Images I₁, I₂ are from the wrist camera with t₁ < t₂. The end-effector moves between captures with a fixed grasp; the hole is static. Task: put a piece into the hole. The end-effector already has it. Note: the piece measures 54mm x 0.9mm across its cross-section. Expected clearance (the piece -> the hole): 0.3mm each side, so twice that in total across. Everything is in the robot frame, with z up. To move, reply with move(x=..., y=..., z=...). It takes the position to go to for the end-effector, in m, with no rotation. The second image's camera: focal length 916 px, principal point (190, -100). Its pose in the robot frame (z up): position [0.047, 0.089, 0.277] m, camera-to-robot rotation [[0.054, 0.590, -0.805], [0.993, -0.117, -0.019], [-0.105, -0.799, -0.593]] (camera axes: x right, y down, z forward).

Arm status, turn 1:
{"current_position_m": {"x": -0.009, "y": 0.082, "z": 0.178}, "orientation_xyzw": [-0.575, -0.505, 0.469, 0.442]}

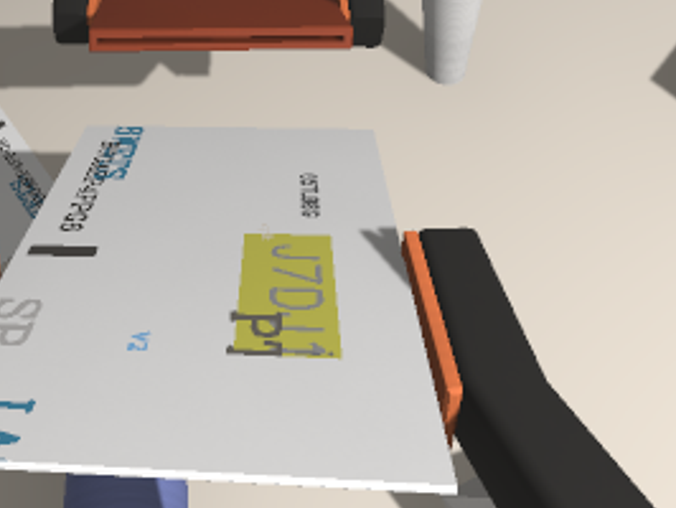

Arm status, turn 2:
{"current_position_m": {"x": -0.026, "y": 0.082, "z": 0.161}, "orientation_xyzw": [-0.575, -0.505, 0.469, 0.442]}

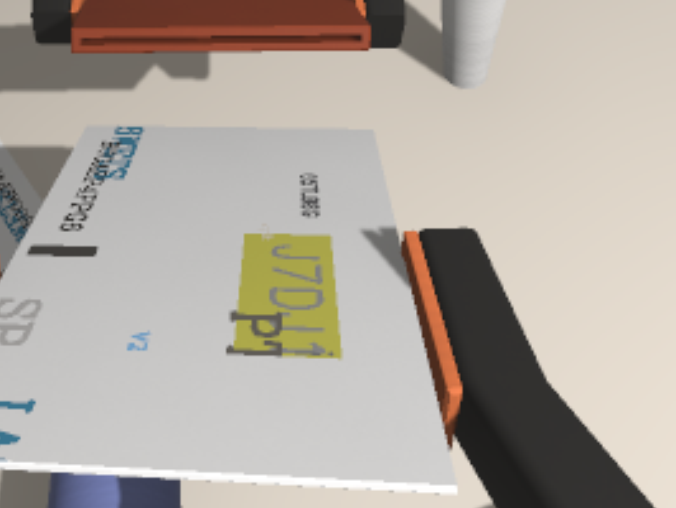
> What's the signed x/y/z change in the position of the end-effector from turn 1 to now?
{"x": -0.017, "y": 0.000, "z": -0.017}
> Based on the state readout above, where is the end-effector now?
{"x": -0.026, "y": 0.082, "z": 0.161}
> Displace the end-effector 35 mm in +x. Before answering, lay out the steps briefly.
Now at {"x": -0.026, "y": 0.082, "z": 0.161}
Move by {"x": 0.035, "y": 0.000, "z": 0.000}
x: -0.026 + 0.035 = 0.009
y: 0.082 + 0.000 = 0.082
z: 0.161 + 0.000 = 0.161
Answer: move(x=0.009, y=0.082, z=0.161)
